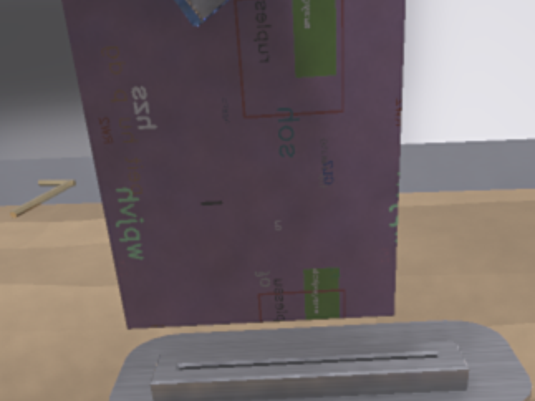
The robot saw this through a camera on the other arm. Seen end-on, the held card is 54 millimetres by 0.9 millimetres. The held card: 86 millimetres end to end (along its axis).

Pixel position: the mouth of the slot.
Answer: x=307, y=360
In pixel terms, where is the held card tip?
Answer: x=259, y=322
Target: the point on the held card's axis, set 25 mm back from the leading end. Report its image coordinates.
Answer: x=249, y=199
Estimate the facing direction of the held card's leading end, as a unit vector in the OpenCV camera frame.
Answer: [0.06, 0.86, 0.51]
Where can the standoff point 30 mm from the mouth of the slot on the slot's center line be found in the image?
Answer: x=301, y=222
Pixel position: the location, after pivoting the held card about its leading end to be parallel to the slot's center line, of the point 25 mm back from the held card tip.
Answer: x=249, y=199
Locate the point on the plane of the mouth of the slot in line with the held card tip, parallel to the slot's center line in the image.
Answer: x=263, y=365
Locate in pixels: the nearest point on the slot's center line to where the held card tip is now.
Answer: x=305, y=317
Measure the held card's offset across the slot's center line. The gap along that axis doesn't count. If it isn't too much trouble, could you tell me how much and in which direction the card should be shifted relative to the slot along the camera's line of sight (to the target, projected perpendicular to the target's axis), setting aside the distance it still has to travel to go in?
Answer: 1.1 mm away from the camera
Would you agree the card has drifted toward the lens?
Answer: Yes
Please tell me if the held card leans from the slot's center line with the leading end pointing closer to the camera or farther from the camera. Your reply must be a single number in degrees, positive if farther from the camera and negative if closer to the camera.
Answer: 0
